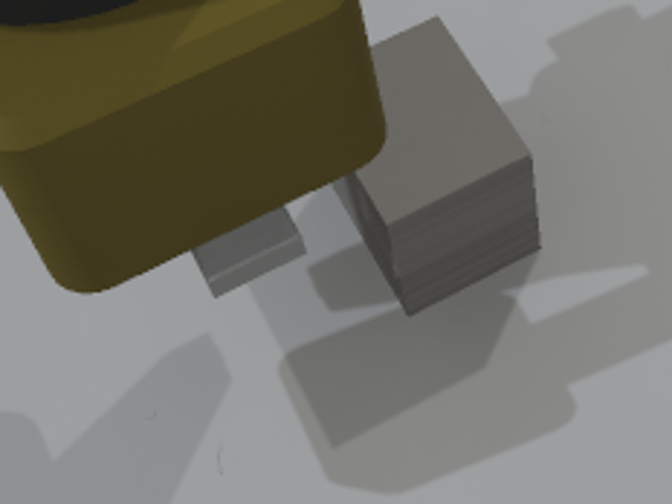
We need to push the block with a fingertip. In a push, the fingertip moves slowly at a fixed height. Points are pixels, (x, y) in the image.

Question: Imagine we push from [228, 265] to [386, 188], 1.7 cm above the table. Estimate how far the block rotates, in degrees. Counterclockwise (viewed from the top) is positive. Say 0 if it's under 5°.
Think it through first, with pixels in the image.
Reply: In the image, it goes mostly right.
The center of mass is at [423, 165]. Projected to the push's height, it's at [424, 169].
The push's line passes through the center of mass.
Pushing right, through the center of mass, slides it with almost no turn.
Answer: 0
